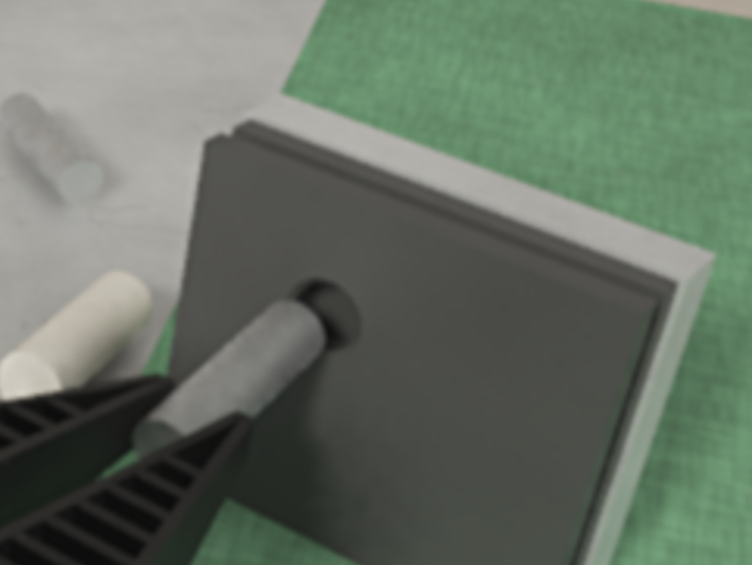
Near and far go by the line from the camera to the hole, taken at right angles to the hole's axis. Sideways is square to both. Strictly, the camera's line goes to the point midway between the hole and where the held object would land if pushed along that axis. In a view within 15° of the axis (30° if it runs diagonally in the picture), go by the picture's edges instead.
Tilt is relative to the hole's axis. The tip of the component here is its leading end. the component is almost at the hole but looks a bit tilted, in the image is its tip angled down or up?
its tip is angled up.
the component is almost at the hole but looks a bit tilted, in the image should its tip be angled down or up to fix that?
its tip should be angled down.
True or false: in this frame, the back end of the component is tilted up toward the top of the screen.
False
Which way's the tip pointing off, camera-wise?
Toward the camera.
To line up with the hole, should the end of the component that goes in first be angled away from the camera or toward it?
away
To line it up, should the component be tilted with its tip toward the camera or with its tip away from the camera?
Tilt it 3.3° with its tip away from the camera.
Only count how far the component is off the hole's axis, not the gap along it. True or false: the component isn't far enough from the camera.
False
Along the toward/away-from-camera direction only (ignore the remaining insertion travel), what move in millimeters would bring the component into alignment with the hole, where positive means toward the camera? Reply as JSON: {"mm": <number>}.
{"mm": 3}
